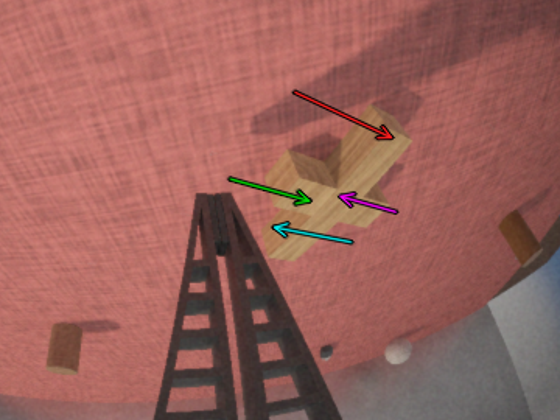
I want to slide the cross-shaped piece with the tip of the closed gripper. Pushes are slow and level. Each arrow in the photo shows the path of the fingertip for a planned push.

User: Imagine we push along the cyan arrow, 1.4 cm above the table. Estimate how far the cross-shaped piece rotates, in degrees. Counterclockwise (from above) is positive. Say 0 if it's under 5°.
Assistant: -40
